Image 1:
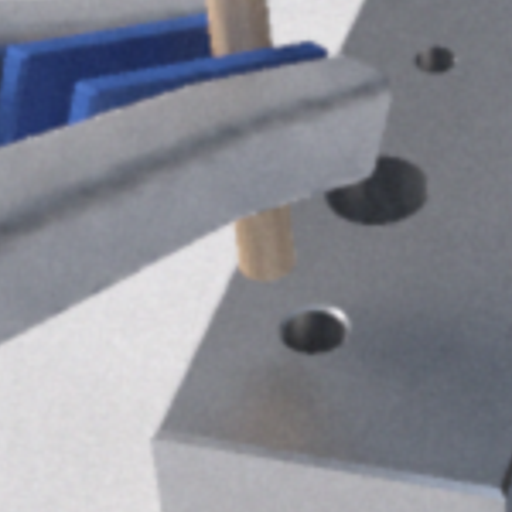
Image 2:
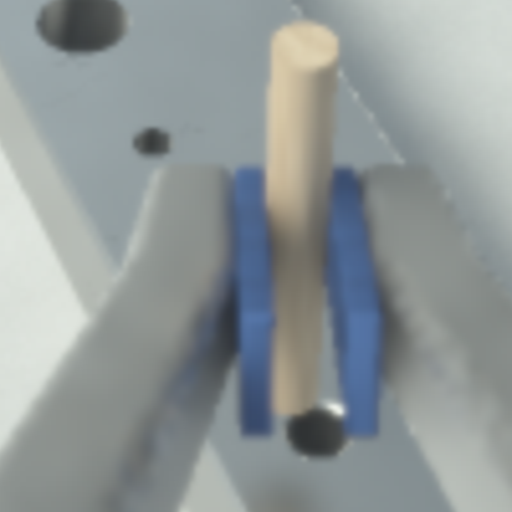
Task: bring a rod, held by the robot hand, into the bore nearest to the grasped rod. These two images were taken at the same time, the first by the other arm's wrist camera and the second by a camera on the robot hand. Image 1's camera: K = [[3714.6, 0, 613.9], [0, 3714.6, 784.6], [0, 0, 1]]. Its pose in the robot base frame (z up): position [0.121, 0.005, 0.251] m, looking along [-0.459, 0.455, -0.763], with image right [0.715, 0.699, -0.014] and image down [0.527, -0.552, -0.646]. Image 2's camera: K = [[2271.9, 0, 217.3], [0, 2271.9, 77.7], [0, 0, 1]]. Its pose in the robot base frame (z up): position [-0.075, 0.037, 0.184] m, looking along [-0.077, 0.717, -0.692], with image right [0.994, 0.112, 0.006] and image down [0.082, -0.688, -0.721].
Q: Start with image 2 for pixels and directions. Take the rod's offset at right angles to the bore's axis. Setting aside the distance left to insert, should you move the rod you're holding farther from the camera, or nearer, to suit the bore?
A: Farther

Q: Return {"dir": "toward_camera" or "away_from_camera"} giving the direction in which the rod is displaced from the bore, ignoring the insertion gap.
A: {"dir": "toward_camera"}

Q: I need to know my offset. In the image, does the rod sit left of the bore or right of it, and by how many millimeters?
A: Left of it, 3 mm

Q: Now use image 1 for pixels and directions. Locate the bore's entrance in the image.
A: [314, 329]

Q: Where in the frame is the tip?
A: [266, 262]

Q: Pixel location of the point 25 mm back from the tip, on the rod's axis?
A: [242, 42]

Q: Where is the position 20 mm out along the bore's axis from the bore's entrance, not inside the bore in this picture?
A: [297, 162]

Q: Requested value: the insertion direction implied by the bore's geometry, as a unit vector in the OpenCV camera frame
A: [0.01, 0.65, 0.76]

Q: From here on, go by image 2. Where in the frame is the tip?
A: [289, 392]

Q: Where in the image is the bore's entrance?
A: [318, 430]

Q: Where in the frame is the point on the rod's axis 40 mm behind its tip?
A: [304, 65]

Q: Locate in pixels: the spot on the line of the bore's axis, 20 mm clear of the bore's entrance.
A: [327, 286]

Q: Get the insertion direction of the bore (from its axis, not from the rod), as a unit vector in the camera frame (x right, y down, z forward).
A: [-0.01, 0.72, 0.69]

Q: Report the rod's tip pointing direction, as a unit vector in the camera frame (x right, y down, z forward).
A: [-0.01, 0.72, 0.69]

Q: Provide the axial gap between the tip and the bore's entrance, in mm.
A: 8 mm

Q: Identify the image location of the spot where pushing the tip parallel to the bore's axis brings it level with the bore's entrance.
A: [287, 449]

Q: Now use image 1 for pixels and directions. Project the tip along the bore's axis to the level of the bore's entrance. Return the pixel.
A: [274, 329]

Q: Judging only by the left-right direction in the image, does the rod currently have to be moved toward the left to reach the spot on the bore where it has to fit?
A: No

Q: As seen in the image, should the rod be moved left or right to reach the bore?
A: Right

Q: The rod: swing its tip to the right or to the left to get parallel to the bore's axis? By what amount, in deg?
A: 0.0°
